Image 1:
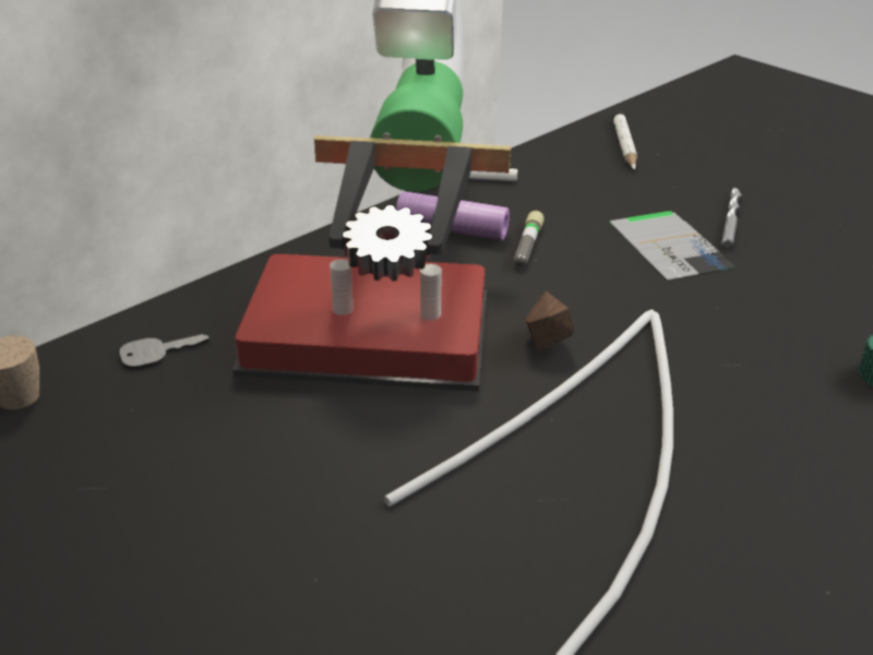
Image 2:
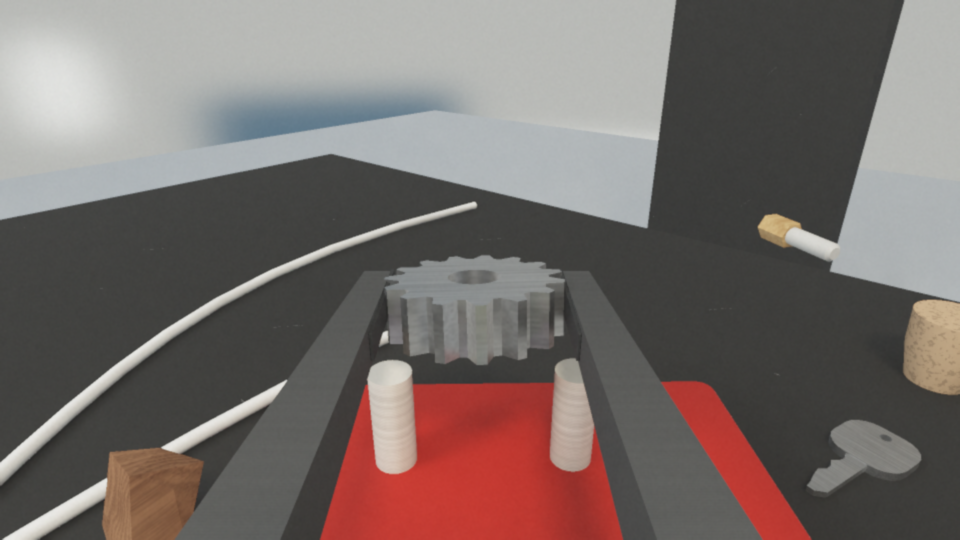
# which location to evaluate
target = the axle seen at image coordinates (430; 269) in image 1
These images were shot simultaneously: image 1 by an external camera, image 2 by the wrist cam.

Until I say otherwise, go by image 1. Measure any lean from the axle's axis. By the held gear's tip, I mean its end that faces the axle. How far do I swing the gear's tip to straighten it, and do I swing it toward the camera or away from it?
9.2°, toward the camera
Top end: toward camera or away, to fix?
away
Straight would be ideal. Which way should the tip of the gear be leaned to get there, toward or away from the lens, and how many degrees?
Toward the lens, 9.2°
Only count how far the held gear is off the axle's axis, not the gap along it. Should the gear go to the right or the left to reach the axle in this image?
The right
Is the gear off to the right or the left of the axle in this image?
The left
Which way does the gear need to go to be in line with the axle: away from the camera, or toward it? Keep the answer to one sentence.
It needs to go away from the camera.
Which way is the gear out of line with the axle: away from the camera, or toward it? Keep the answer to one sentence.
It is out of line toward the camera.
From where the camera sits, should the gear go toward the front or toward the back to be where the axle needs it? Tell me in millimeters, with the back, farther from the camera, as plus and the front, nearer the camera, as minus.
+1.2 mm
